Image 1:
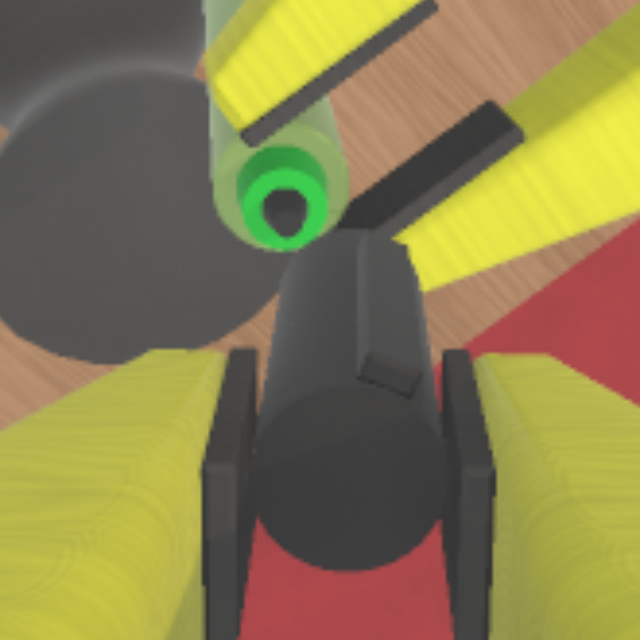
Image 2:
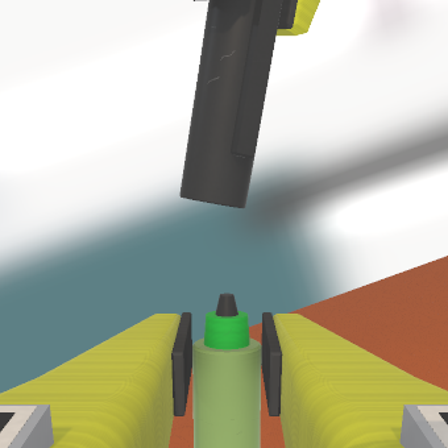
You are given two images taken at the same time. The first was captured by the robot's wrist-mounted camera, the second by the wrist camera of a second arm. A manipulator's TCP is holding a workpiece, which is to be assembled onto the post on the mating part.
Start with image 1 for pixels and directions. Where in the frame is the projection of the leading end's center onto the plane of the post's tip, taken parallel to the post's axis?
x=334, y=224

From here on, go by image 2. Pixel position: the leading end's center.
x=212, y=202

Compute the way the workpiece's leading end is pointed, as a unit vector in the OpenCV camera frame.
[-0.17, 0.96, 0.23]

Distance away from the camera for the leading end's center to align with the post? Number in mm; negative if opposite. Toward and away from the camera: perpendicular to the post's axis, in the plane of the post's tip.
4.4

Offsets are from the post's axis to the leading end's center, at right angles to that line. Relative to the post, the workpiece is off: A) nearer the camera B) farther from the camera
A

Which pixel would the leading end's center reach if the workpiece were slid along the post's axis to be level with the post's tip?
x=213, y=297

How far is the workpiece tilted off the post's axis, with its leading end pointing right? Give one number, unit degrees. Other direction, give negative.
-10

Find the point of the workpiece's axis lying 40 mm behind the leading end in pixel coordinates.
x=243, y=11

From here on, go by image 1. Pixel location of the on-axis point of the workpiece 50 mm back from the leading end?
x=348, y=467

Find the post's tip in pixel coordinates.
x=287, y=224

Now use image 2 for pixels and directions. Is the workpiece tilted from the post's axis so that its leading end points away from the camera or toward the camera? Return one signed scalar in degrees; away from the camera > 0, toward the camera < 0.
1

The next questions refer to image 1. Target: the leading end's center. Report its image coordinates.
x=350, y=297

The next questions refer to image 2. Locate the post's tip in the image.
x=226, y=294

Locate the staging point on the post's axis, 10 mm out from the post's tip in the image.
x=226, y=253

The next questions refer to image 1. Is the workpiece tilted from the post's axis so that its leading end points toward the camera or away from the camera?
Away

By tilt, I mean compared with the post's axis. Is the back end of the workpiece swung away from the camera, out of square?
No

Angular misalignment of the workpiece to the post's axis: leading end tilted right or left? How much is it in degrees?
Right, 4°

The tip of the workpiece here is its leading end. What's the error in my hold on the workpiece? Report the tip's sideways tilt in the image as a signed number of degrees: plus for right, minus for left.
4°
